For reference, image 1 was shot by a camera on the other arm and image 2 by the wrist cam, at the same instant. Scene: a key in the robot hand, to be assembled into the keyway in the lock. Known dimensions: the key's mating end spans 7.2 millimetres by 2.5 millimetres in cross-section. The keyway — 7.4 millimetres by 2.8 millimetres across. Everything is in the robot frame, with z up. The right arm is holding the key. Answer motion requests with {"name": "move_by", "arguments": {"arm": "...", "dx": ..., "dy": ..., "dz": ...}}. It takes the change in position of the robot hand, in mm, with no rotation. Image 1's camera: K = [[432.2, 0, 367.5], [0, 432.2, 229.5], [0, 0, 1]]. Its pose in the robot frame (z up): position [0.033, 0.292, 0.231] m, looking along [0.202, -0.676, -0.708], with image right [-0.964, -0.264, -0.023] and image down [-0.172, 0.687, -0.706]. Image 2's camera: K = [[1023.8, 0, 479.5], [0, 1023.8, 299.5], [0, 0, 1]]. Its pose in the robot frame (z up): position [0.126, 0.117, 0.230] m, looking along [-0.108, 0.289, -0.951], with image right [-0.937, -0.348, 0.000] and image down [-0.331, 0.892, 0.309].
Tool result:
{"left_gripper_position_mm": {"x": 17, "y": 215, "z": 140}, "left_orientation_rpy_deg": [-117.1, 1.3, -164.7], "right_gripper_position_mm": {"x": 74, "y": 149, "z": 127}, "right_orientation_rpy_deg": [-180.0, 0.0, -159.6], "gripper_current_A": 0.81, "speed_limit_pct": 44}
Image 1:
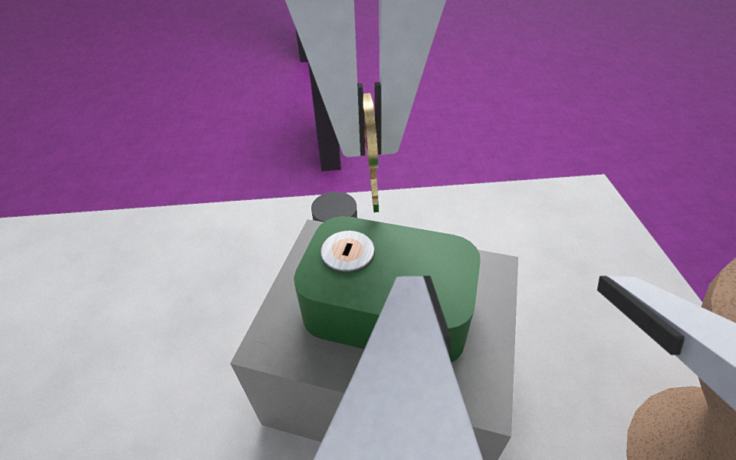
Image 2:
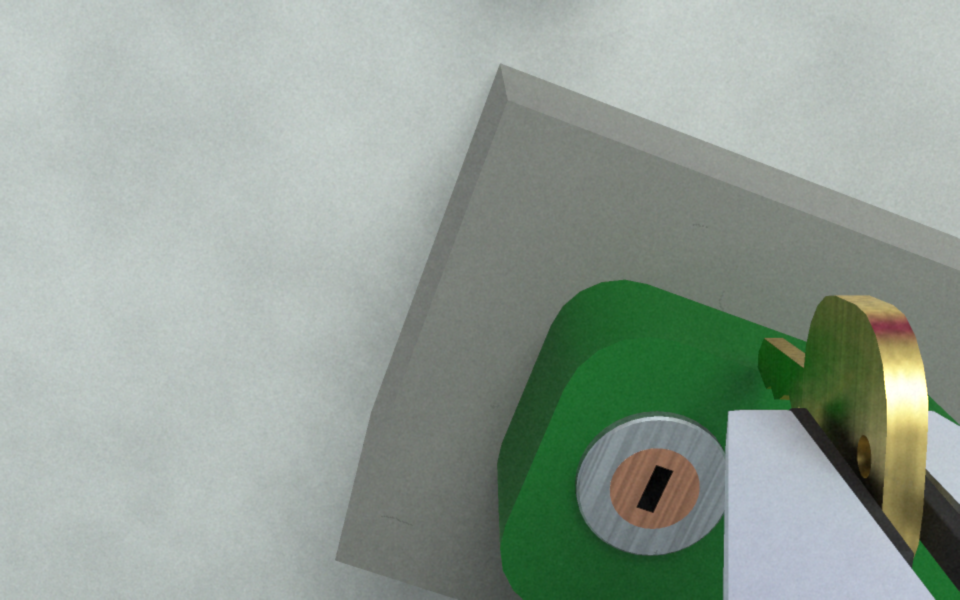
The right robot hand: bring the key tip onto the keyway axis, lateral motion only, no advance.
{"name": "move_by", "arguments": {"arm": "right", "dx": 6, "dy": 24, "dz": 0}}

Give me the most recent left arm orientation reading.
[-117.1, 1.3, -164.7]
